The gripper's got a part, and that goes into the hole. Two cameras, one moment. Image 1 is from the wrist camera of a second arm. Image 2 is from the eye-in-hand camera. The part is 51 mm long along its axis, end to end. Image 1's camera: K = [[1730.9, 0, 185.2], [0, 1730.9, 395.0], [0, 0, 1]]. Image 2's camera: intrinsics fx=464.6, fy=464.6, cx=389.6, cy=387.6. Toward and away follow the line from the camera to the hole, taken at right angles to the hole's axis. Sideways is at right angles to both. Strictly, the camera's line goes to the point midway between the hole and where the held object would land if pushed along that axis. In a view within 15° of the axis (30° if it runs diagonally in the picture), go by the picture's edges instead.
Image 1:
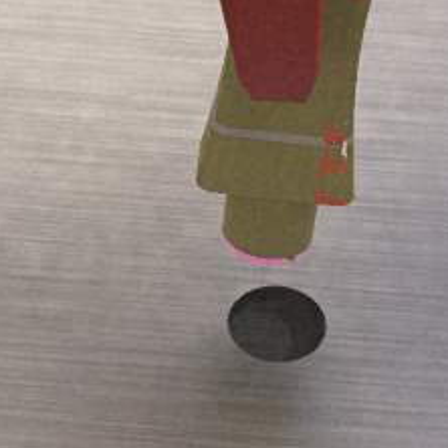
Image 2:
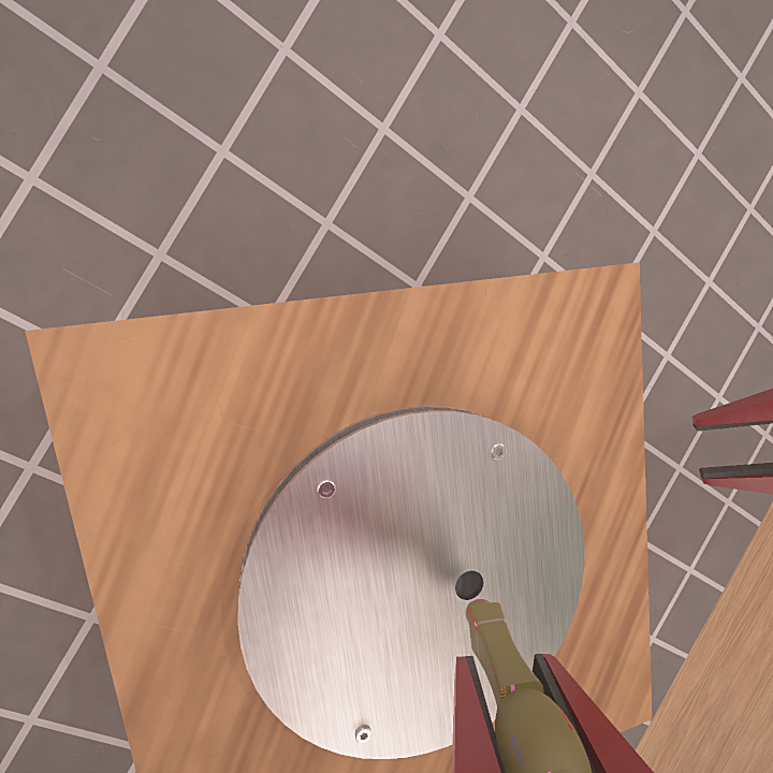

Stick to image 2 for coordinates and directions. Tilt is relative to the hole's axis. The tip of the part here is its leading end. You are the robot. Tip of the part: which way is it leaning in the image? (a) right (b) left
a
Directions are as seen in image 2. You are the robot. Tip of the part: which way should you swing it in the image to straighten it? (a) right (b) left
b
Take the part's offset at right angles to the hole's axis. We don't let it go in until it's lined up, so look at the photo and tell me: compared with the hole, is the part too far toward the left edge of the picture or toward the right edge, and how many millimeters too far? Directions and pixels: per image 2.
Toward the left edge, 2 mm
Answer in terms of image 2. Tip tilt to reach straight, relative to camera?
8° toward the camera.
